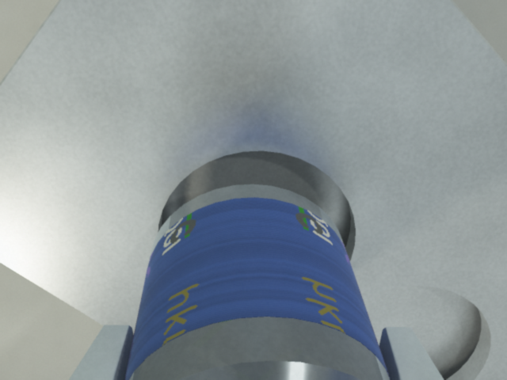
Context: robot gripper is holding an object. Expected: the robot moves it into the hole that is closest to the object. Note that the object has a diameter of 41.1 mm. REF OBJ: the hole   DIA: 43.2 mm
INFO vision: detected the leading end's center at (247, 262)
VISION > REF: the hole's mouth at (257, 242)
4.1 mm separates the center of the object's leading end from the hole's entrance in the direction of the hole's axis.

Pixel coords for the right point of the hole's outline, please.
(355, 239)
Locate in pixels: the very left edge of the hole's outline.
(158, 245)
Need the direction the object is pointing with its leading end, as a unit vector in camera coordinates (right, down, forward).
[-0.05, -0.51, 0.86]
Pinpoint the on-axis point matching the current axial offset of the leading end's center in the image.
(257, 252)
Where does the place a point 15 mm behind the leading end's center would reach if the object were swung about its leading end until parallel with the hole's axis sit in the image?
(248, 309)
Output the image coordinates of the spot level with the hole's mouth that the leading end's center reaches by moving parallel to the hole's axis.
(247, 252)
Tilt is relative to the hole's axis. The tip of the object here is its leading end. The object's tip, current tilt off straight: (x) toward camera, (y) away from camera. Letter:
x
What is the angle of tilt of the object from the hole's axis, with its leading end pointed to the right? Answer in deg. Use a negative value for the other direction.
-2
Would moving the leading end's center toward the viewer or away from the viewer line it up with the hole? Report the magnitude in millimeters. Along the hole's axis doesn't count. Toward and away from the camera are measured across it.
Toward, 2.6 mm
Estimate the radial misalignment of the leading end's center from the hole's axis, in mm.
3.3 mm
